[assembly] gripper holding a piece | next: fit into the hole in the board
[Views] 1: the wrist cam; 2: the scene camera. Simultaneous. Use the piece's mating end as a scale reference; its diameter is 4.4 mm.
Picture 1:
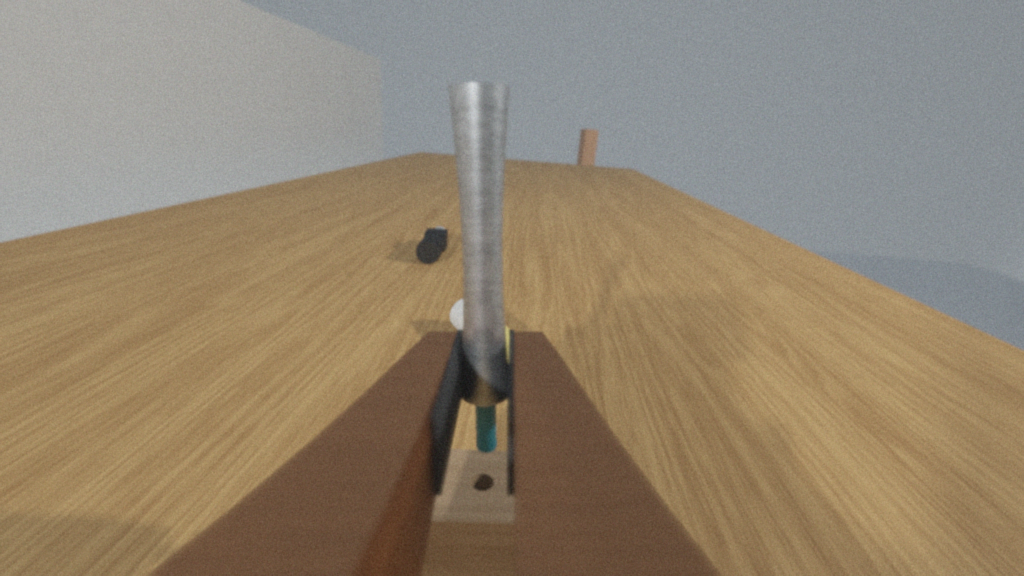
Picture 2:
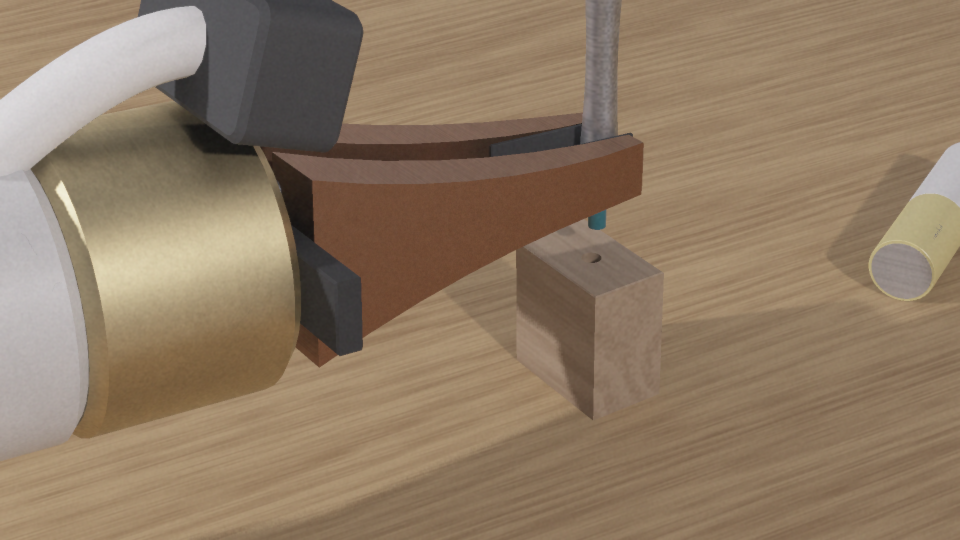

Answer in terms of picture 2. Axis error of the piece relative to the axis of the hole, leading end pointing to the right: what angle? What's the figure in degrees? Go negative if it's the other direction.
-1
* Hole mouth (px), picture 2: (591, 257)
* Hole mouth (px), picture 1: (482, 482)
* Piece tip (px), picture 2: (596, 226)
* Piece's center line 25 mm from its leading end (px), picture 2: (599, 129)
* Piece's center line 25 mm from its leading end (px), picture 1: (484, 338)
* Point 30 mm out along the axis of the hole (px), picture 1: (489, 361)
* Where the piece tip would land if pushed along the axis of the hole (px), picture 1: (484, 478)
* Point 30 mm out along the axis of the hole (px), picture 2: (593, 147)
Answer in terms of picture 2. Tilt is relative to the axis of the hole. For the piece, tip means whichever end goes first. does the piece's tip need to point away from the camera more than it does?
yes
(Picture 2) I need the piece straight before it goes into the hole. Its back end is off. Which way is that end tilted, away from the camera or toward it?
Away from the camera.
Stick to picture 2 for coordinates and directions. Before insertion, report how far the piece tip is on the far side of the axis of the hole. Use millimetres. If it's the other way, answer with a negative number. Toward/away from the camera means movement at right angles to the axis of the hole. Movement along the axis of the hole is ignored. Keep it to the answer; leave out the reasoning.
0.4
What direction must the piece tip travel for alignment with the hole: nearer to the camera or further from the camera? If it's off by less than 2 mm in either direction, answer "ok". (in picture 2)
ok
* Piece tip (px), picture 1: (486, 446)
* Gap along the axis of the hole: 8.6 mm
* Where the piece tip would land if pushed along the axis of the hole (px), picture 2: (596, 257)
